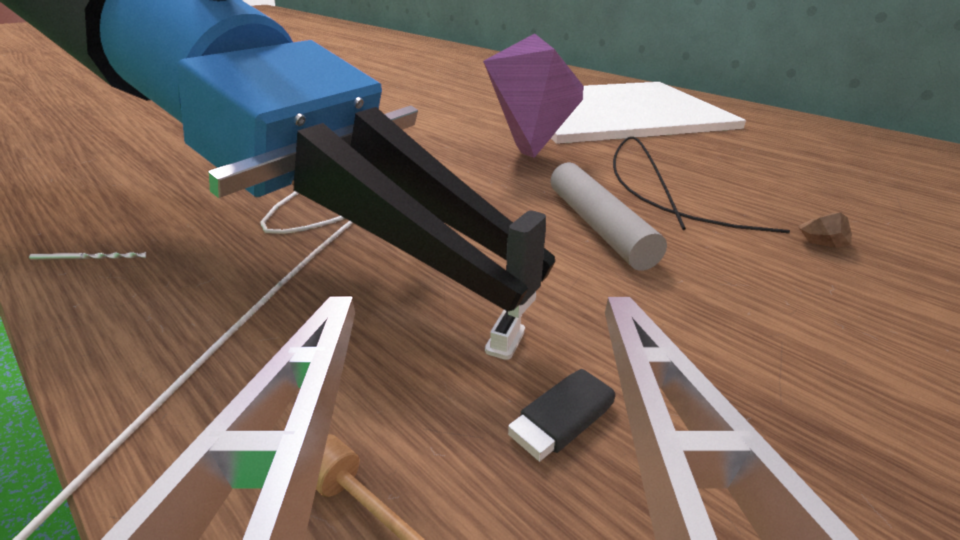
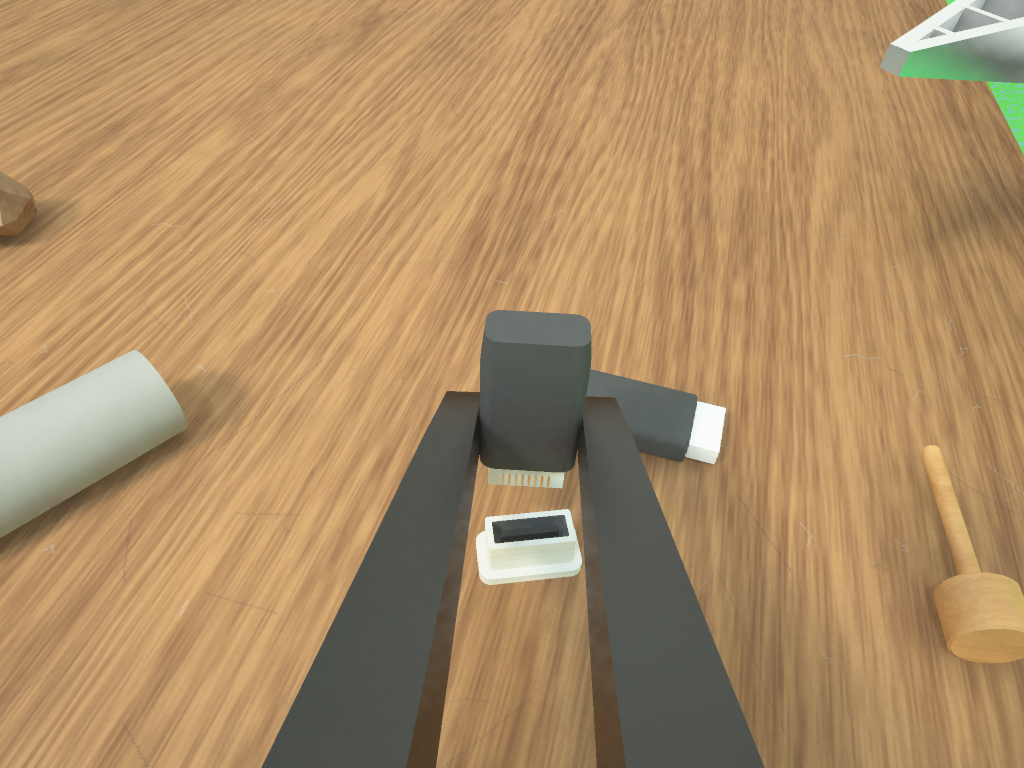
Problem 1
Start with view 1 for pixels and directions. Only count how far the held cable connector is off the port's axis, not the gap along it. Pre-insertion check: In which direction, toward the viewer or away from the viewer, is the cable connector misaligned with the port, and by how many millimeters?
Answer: Toward the viewer, 1.3 mm

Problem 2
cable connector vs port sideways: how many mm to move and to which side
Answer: 6.1 mm, left

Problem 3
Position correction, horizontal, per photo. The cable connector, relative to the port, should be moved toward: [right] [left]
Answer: Left

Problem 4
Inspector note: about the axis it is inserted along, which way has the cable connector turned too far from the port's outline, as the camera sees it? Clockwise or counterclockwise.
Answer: clockwise

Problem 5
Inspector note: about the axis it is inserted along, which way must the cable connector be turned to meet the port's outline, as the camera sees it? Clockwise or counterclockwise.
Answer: counterclockwise

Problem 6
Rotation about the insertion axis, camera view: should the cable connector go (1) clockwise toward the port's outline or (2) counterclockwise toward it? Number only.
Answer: 2
